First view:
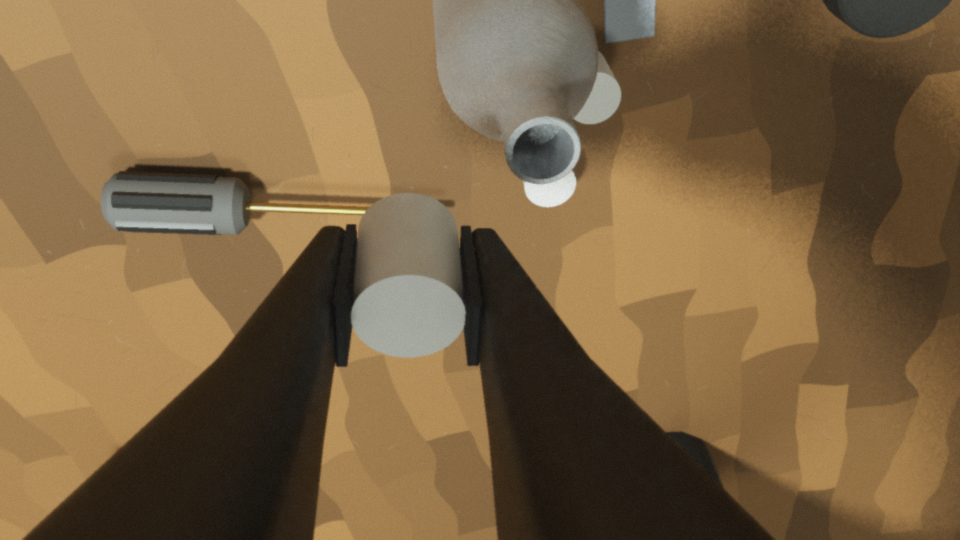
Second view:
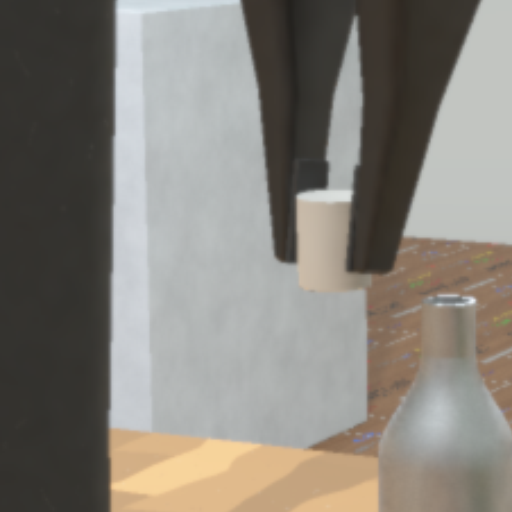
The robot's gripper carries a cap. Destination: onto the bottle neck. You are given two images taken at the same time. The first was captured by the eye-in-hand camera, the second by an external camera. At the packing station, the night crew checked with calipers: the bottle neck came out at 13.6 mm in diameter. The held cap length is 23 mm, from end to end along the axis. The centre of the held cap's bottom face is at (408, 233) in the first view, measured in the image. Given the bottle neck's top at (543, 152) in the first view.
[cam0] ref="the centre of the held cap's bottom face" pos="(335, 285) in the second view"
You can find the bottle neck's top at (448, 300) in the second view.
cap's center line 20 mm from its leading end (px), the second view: (333, 206)
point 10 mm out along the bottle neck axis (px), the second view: (448, 260)
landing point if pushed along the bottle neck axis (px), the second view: (335, 297)
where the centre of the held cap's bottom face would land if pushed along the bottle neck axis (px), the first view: (408, 223)
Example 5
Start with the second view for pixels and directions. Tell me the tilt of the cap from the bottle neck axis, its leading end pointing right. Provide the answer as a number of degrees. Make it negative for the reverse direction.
+1
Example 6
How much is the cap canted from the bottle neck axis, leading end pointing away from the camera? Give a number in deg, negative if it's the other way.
+2
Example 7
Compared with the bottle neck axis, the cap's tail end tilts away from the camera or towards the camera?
towards
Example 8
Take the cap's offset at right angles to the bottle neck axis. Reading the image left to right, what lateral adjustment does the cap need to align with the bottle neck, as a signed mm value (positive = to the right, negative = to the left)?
+28.3 mm
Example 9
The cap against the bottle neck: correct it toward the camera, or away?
toward the camera
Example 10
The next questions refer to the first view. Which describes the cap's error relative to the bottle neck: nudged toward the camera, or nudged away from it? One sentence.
It's nudged away from the camera.
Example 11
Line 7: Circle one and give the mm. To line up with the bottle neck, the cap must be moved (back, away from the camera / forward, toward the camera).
Forward, toward the camera, 11.6 mm
